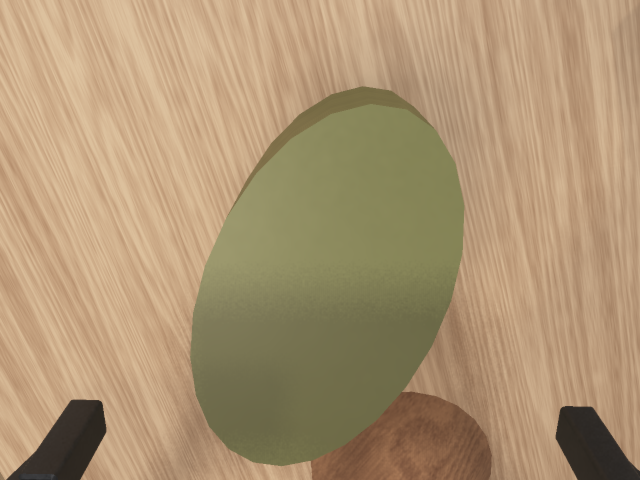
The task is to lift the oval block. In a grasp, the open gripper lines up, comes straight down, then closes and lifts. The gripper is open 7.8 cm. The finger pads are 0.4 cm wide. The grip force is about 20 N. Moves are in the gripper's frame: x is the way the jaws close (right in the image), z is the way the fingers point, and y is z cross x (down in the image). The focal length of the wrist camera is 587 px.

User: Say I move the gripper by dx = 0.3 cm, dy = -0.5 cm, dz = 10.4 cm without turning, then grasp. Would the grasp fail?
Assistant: No

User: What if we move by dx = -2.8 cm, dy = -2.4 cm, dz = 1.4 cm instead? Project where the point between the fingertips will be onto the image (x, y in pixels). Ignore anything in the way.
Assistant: [174, 256]
